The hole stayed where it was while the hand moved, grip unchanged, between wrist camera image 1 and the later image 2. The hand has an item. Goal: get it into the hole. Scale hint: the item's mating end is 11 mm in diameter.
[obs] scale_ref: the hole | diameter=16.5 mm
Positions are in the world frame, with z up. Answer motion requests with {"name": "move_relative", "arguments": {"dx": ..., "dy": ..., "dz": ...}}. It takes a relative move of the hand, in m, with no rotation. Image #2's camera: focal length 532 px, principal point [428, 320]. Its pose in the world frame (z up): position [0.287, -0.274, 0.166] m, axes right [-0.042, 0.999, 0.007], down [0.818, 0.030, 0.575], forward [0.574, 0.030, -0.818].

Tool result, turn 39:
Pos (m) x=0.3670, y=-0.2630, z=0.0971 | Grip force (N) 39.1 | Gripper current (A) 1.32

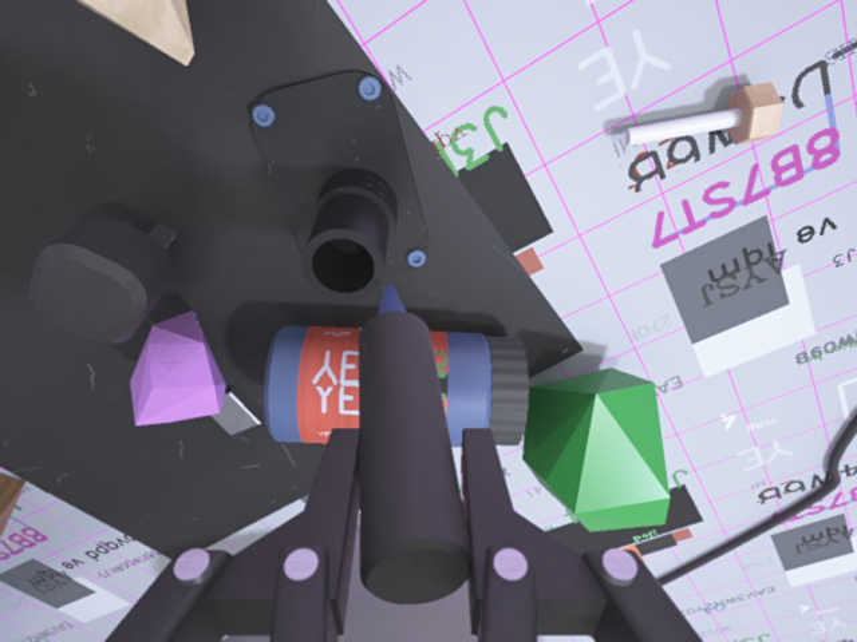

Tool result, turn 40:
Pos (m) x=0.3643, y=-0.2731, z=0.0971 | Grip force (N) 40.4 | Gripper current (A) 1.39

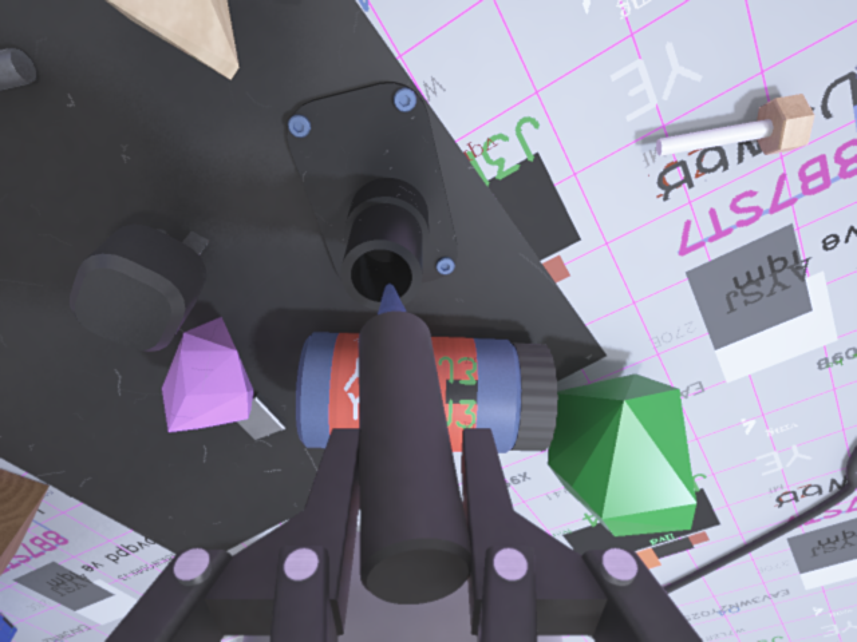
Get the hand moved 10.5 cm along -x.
{"name": "move_relative", "arguments": {"dx": -0.1050, "dy": 0.0000, "dz": 0.0000}}
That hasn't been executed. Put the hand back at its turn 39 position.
{"name": "move_relative", "arguments": {"dx": 0.0027, "dy": 0.0101, "dz": 0.0000}}
